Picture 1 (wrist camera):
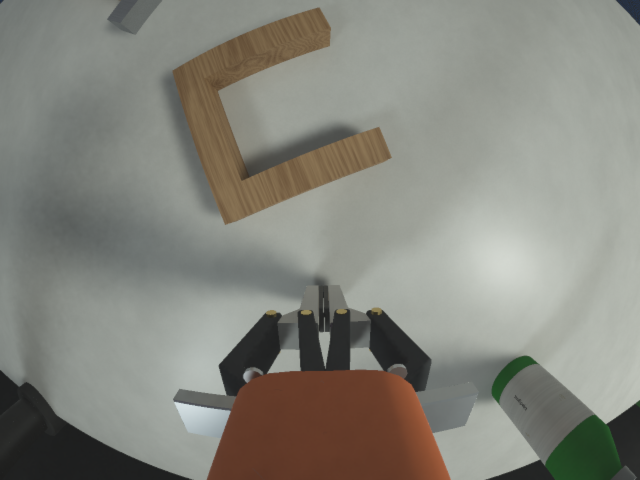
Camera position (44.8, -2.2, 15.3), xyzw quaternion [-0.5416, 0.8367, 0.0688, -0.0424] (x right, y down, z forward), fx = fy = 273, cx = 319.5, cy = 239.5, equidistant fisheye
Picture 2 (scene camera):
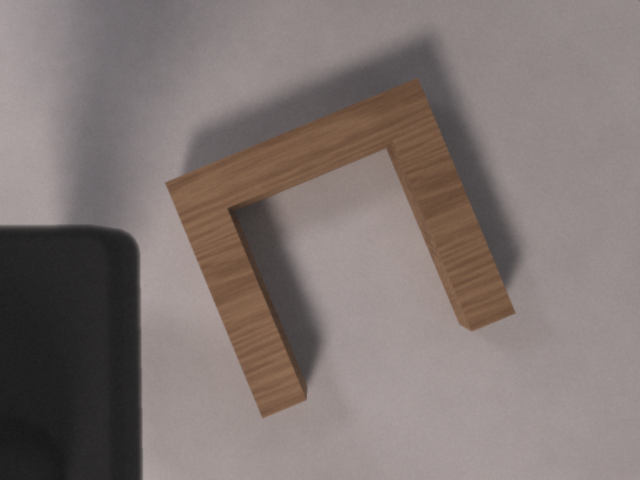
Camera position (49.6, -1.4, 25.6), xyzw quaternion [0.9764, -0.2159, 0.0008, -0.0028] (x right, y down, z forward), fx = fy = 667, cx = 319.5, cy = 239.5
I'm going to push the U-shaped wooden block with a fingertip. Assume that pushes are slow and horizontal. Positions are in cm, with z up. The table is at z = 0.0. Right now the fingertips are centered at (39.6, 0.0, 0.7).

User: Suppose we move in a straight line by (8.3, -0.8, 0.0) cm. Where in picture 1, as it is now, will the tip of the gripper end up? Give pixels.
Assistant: (273, 155)

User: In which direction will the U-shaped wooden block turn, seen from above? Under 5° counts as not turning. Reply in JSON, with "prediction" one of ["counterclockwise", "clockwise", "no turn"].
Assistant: {"prediction": "no turn"}

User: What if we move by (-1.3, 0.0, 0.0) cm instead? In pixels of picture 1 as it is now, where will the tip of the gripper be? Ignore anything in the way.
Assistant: (332, 315)
